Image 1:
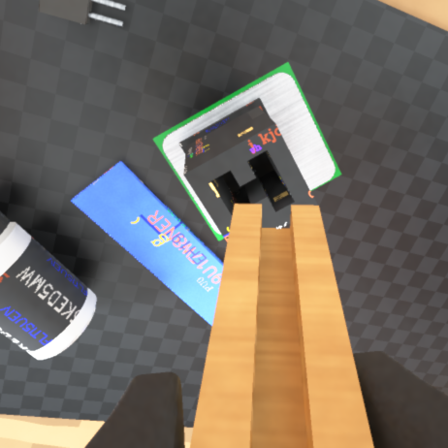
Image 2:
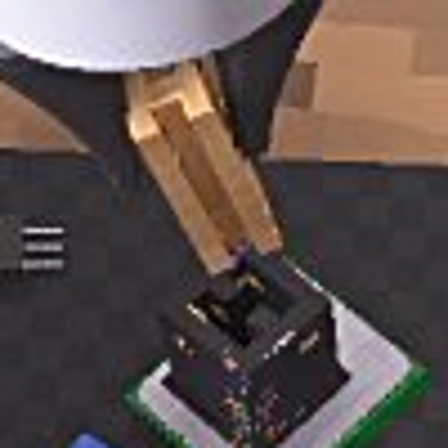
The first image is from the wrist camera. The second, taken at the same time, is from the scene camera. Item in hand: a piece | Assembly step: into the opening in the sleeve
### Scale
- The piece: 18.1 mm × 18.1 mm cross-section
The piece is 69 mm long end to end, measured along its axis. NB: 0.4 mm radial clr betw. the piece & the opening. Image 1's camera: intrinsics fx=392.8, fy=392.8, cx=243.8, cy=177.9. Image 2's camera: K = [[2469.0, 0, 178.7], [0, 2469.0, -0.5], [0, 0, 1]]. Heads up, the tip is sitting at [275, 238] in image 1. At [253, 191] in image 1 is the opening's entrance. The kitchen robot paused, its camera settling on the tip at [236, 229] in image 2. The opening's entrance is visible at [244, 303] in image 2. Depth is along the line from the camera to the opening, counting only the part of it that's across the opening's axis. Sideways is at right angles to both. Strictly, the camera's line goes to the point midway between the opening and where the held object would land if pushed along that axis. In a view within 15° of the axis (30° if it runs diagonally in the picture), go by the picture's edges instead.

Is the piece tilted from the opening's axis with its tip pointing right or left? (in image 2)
right

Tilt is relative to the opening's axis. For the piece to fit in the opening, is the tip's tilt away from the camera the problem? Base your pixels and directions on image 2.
Yes

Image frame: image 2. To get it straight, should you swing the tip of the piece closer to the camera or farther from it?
closer

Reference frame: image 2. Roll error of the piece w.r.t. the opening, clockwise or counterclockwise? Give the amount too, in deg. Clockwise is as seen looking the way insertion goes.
clockwise, 28°
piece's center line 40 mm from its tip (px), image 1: [277, 402]
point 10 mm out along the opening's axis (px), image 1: [258, 204]
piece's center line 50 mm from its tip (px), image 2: [183, 130]
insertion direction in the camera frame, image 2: [0.11, 0.64, 0.76]
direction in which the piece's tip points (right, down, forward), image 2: [0.25, 0.51, 0.83]
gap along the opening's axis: 0.0309 m
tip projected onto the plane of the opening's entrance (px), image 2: [247, 301]
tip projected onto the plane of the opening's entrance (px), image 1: [256, 190]
